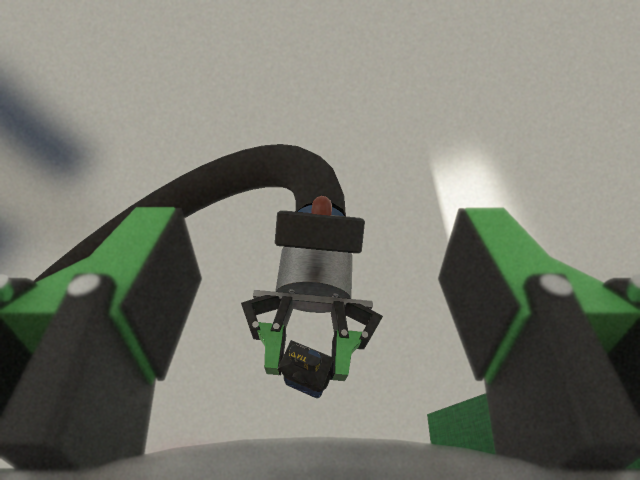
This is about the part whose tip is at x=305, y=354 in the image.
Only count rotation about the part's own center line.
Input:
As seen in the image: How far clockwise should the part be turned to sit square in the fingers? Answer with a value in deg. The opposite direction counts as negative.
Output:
-18

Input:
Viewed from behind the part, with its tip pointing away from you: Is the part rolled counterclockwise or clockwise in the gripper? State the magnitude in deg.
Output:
18 degrees counterclockwise

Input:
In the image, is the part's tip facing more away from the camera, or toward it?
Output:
toward

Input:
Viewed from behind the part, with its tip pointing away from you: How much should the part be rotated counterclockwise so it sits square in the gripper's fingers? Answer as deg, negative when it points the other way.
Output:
-18

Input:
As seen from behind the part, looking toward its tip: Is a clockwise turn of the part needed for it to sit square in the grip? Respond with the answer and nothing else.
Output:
yes
